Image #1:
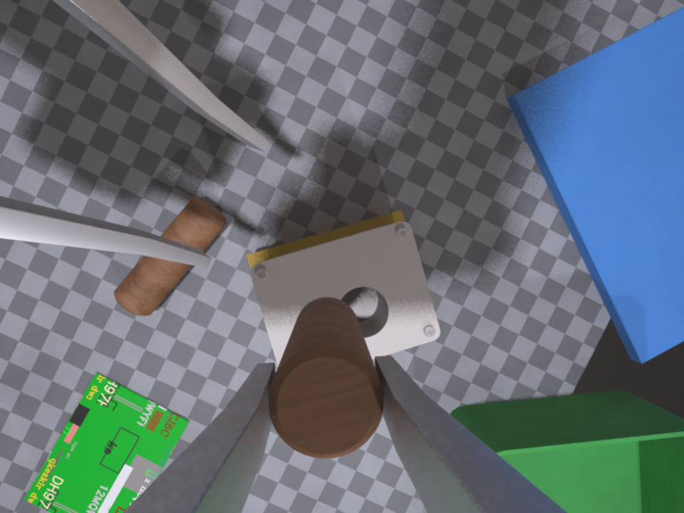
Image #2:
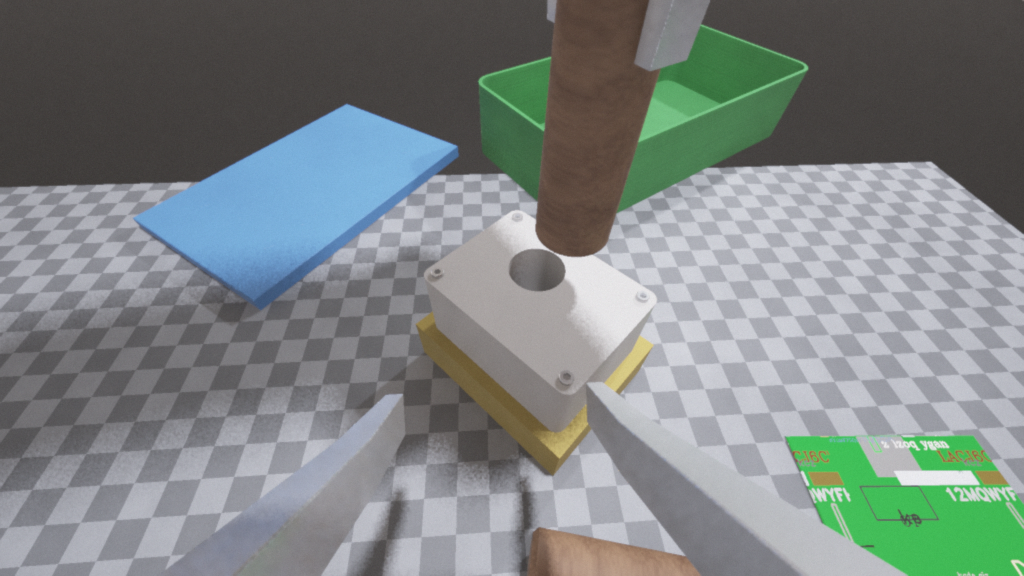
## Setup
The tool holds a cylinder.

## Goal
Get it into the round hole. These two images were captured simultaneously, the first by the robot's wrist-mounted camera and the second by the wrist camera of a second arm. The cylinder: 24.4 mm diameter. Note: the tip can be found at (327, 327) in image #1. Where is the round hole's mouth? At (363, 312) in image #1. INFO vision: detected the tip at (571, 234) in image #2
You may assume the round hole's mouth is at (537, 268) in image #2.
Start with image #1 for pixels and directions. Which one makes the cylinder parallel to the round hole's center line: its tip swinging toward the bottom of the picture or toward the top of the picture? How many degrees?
0°

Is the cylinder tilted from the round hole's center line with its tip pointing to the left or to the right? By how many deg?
1° right

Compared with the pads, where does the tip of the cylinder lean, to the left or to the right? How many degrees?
1° right

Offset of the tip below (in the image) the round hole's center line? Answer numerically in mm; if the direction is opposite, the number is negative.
-1

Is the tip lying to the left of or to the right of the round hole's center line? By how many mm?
18 mm left

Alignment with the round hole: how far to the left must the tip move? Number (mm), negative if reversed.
-18
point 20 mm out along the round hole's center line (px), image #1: (368, 320)
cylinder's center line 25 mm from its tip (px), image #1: (327, 343)
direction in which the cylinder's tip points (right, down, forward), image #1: [-0.03, -0.04, 1.00]
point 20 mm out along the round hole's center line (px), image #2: (540, 234)
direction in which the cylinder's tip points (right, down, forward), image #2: [-0.02, 0.61, 0.79]
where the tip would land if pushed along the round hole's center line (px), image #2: (559, 298)
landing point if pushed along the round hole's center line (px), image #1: (325, 311)
